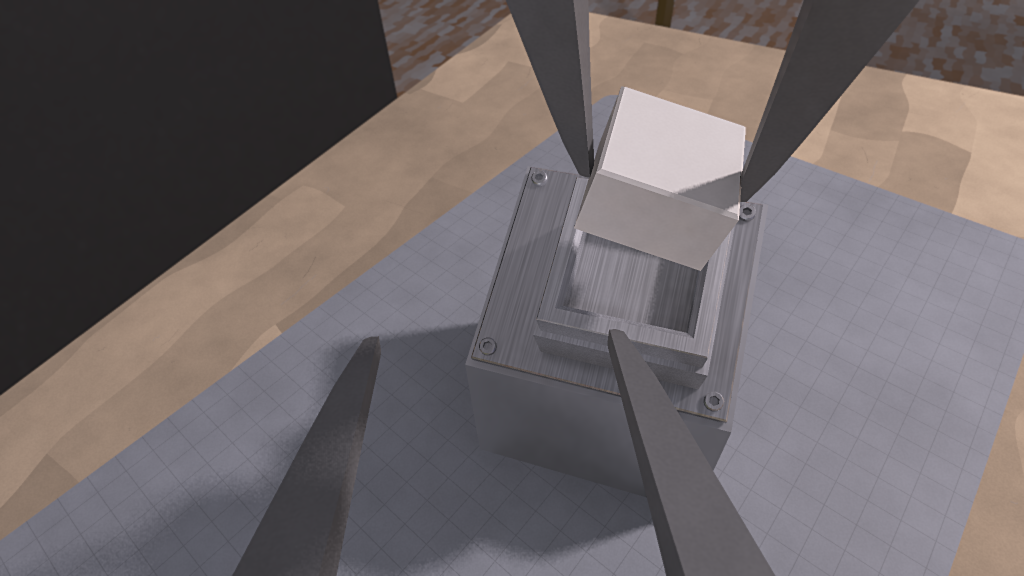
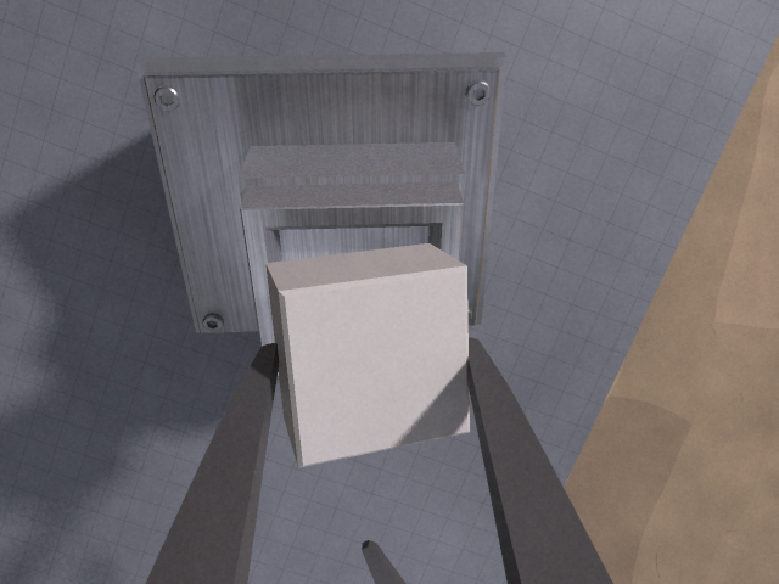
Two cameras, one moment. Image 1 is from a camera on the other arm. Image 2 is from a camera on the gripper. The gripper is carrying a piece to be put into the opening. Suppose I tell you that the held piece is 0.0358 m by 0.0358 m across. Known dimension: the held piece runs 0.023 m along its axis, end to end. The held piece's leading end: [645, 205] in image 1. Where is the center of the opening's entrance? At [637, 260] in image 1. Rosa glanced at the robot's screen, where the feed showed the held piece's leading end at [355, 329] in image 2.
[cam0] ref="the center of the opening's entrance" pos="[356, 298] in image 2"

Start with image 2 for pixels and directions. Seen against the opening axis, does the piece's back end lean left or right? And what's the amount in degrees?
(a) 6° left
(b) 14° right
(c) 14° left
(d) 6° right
b

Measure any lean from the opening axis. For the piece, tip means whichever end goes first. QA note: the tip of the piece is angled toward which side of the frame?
Left

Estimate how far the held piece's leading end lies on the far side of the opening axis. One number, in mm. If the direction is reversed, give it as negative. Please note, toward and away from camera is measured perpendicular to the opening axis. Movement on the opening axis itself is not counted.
-7.3

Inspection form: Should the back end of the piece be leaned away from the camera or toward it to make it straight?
The back end should be leaned 18° away from the camera.

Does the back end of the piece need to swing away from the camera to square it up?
Yes
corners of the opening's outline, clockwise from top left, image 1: [591, 197], [710, 217], [688, 331], [562, 303]
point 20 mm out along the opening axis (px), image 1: [639, 232]
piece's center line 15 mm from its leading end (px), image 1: [665, 168]
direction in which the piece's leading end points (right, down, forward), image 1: [-0.17, 0.55, 0.82]
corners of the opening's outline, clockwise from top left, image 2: [272, 233], [434, 229], [429, 353], [287, 358]
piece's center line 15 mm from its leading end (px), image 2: [372, 354]
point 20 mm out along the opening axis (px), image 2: [356, 347]
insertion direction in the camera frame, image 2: [-0.04, -0.57, 0.82]
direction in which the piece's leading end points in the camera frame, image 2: [-0.28, -0.27, 0.92]
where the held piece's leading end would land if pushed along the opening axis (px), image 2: [355, 274]
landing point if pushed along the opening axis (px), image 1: [641, 240]

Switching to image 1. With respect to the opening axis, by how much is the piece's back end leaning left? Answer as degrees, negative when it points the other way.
-16

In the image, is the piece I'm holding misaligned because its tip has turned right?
No

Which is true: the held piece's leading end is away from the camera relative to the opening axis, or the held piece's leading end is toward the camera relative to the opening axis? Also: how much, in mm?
away, 7.2 mm

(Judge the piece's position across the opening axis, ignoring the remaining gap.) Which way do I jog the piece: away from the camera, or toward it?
toward
